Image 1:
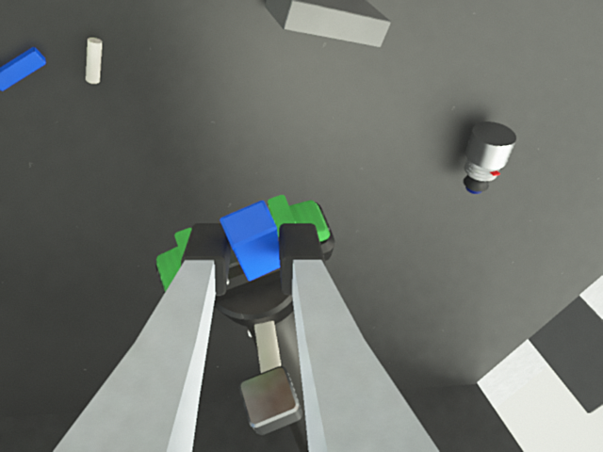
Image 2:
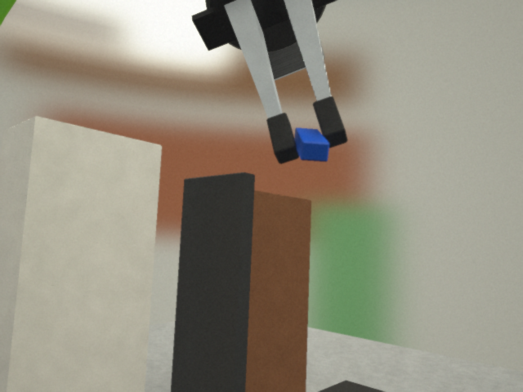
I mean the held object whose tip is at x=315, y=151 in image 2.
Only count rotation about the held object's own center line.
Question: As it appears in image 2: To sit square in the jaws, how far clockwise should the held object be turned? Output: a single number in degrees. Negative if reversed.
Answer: -23.8
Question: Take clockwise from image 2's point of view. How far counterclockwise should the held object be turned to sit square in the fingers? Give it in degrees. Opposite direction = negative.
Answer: 23.8
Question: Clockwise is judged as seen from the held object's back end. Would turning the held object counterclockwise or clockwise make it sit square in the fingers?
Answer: Clockwise
